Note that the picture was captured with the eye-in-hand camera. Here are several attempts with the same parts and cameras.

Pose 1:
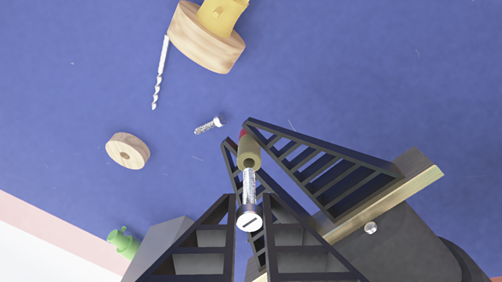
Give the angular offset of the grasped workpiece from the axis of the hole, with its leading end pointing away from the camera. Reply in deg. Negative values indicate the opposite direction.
-1
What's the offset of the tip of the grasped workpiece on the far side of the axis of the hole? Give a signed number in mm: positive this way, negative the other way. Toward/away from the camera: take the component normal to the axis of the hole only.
-3.1
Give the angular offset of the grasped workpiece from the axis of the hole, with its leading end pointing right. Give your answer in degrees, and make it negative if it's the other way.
-1
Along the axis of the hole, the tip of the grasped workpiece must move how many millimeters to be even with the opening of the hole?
10.5 mm

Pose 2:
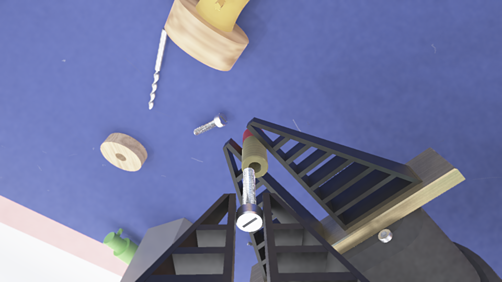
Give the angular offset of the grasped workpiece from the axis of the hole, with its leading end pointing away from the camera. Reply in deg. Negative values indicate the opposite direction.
-1
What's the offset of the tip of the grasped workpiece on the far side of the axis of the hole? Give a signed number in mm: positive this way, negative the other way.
0.0
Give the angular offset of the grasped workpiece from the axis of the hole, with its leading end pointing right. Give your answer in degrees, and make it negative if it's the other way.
-1
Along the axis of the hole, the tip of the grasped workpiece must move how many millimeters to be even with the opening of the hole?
2.7 mm

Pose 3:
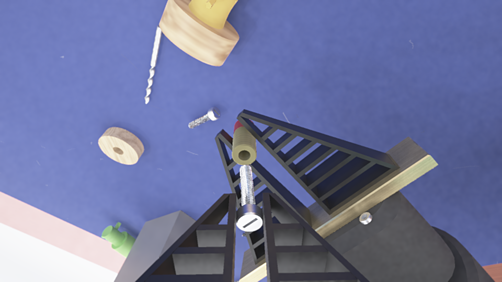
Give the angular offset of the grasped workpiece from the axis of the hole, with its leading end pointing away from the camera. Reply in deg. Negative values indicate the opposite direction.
-4
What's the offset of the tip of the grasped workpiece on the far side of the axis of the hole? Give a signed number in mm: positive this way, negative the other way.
-1.6
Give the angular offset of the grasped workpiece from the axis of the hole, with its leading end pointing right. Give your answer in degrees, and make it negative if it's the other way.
-3
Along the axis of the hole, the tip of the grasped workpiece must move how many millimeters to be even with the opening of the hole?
11.3 mm

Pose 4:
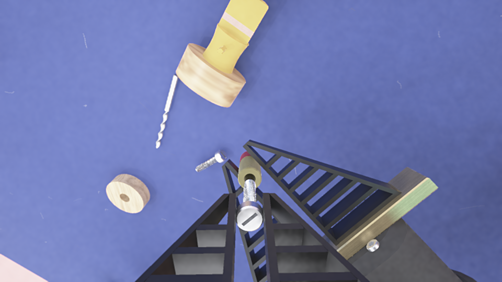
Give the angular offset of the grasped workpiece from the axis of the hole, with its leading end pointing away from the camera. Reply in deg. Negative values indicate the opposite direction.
0
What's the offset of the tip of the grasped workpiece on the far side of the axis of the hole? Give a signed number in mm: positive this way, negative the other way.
-3.5
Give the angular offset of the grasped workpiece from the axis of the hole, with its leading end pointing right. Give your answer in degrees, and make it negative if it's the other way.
0
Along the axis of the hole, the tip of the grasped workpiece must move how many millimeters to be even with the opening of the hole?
13.6 mm

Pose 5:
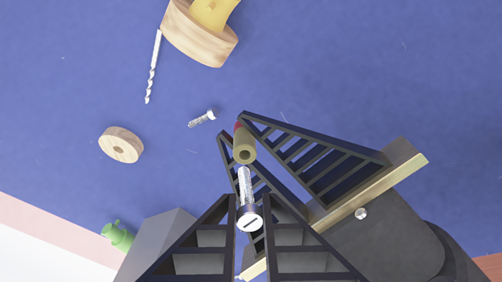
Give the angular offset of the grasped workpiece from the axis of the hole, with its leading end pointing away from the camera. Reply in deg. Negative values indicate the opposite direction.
-2
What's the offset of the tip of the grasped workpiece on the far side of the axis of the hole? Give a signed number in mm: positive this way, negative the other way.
-3.6
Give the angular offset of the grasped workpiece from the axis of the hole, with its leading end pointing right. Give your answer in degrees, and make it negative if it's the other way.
-4
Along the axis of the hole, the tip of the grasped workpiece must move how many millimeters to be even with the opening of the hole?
15.4 mm

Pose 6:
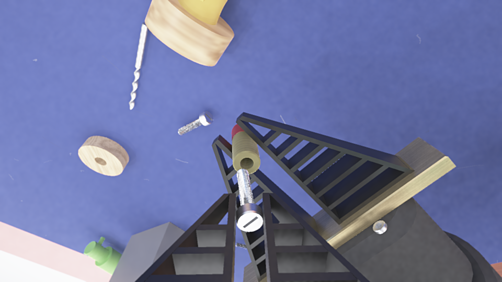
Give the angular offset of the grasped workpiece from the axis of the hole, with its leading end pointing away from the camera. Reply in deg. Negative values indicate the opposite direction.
0
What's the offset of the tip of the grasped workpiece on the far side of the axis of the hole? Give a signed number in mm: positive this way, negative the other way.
3.6
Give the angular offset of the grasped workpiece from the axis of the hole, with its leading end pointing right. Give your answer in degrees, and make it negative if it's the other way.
-2
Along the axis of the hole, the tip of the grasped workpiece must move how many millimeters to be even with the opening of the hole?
0.2 mm

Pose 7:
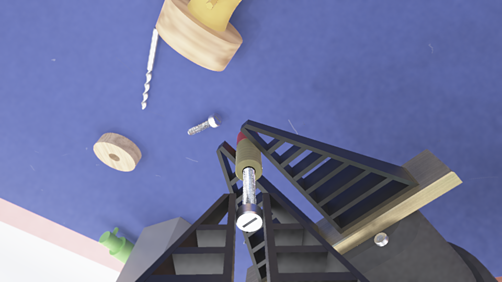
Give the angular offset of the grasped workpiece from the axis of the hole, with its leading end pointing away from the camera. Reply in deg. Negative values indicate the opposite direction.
0
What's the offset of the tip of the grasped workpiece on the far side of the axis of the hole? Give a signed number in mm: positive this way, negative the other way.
0.0
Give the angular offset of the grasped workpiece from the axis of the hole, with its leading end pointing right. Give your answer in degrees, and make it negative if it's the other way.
0
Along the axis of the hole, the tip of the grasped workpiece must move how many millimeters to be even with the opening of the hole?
0.2 mm

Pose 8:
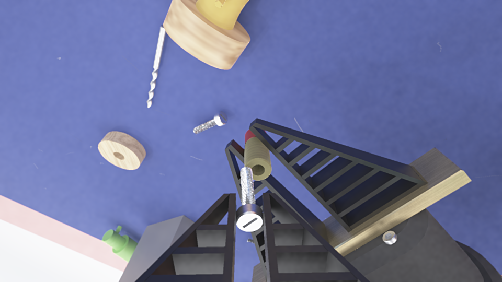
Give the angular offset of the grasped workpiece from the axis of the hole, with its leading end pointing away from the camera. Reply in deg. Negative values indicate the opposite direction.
-1
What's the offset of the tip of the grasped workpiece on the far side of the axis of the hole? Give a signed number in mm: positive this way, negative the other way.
-0.2
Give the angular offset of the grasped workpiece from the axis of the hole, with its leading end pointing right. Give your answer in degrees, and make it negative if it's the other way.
-2
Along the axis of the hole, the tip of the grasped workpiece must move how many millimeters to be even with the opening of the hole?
0.5 mm
